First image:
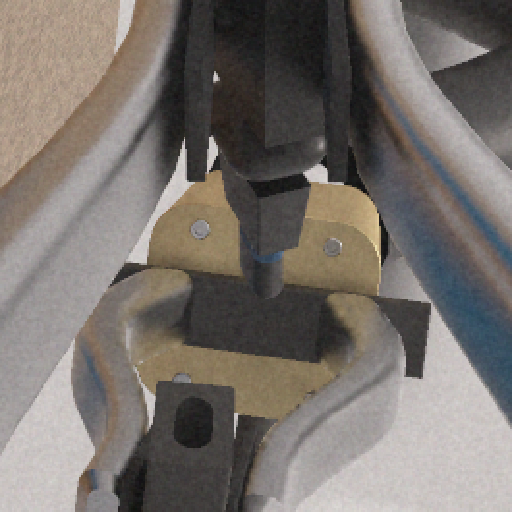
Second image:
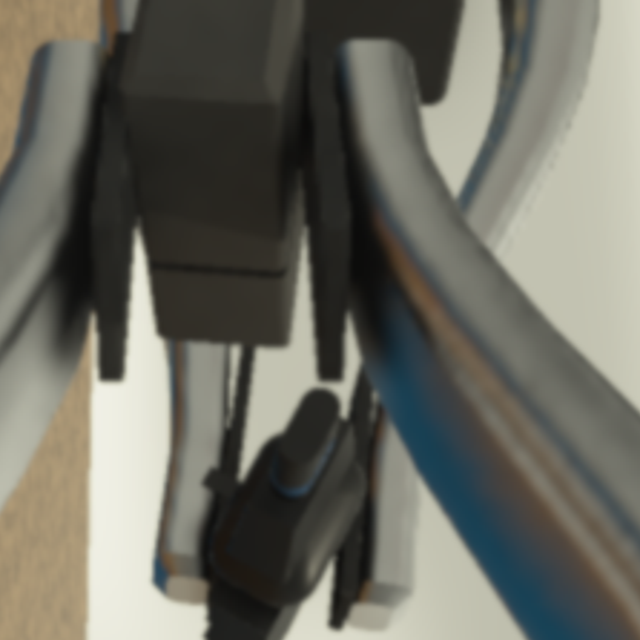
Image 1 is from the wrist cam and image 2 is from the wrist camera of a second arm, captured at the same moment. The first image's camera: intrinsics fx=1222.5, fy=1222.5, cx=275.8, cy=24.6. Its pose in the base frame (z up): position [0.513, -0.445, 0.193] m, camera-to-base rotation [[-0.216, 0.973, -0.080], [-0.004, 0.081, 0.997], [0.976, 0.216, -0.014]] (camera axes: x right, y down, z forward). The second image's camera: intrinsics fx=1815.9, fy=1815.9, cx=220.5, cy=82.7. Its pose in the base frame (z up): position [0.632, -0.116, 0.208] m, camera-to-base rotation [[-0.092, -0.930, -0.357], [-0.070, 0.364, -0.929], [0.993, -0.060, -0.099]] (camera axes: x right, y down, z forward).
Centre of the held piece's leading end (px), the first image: (260, 276)
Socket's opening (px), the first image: (193, 422)
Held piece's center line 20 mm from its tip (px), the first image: (261, 159)
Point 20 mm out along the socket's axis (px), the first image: (208, 311)
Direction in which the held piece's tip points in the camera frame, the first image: [-0.01, 0.87, 0.49]
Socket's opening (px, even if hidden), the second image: (233, 264)
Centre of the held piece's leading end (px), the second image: (310, 424)
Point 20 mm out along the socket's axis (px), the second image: (243, 380)
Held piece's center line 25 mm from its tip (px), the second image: (288, 514)
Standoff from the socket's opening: 0.0262 m
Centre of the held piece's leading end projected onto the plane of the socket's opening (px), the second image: (306, 276)
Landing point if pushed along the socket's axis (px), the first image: (238, 423)
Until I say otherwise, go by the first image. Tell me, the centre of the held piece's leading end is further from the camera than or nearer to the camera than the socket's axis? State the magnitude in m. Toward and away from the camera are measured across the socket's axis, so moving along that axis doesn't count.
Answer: 0.0011 m further
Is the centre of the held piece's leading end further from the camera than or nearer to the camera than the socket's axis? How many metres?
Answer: 0.0011 m further
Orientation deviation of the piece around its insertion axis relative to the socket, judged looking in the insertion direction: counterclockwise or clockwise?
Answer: counterclockwise
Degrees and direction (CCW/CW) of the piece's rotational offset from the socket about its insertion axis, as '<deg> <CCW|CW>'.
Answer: 21 CCW
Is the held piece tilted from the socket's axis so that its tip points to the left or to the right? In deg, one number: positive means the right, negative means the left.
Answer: 7
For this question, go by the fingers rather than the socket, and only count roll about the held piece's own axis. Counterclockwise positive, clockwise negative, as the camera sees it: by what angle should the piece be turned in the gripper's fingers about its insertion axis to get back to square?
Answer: -21°
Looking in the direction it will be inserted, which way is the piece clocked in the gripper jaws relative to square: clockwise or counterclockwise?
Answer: Counterclockwise
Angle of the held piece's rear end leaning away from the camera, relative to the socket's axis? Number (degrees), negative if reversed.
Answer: -6
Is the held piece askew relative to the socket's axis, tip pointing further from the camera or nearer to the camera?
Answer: Further
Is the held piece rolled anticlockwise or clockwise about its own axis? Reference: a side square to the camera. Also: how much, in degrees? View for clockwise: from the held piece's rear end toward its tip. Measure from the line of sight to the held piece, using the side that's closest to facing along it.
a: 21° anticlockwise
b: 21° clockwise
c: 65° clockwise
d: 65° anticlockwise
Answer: a
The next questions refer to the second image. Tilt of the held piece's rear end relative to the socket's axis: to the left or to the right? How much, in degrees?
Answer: 6° left
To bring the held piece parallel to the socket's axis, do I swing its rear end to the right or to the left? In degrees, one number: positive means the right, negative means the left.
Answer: 6
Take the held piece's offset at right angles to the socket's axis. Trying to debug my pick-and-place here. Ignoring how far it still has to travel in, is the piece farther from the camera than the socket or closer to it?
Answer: Closer
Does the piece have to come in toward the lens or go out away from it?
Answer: out
